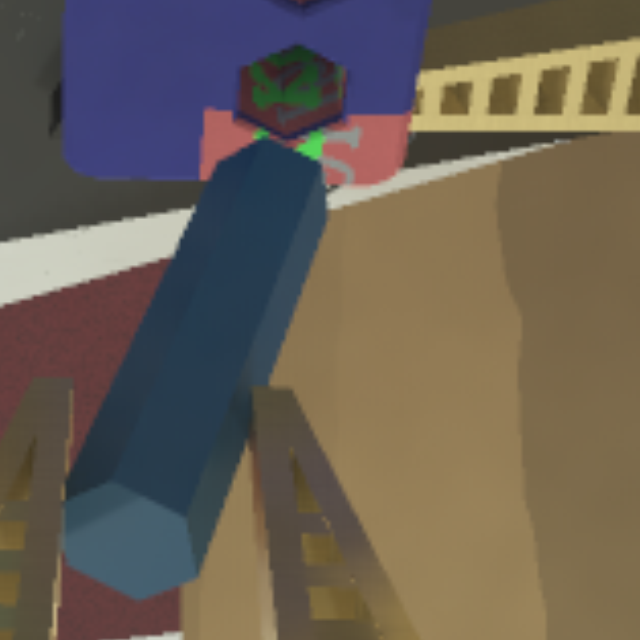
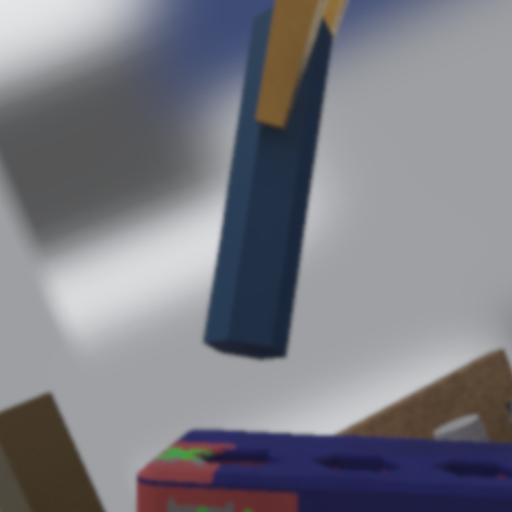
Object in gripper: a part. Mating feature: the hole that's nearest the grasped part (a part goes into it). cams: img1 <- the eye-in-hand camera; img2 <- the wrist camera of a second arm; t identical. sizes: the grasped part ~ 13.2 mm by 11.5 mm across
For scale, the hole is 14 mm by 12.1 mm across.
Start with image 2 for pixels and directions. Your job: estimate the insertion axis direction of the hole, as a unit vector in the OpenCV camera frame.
[-0.04, 0.99, 0.16]
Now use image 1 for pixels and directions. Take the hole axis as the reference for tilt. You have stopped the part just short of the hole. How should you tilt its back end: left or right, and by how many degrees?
Right, 16°
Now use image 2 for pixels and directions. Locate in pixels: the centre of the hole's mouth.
(241, 456)
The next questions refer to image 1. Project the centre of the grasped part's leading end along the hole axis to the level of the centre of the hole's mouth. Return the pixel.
(265, 98)
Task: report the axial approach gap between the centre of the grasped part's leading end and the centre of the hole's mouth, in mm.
16 mm
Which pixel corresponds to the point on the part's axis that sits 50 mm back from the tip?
(138, 510)
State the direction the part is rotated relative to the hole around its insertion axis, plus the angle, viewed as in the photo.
counterclockwise, 13°
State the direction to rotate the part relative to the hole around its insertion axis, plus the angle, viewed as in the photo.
clockwise, 13°
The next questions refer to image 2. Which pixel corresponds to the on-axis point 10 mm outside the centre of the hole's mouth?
(242, 391)
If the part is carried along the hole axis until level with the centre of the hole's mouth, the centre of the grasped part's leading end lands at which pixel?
(242, 452)
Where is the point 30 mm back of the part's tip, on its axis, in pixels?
(272, 166)
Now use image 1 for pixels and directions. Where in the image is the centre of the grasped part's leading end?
(272, 189)
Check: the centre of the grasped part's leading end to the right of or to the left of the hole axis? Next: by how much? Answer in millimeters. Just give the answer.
left, 3 mm
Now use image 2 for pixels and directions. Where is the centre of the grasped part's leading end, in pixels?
(244, 350)
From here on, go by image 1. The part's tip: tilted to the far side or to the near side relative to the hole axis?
far side
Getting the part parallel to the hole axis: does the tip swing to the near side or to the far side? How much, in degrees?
near side, 8°
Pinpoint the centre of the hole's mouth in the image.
(292, 97)
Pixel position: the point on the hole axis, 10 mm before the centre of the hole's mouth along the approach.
(298, 152)
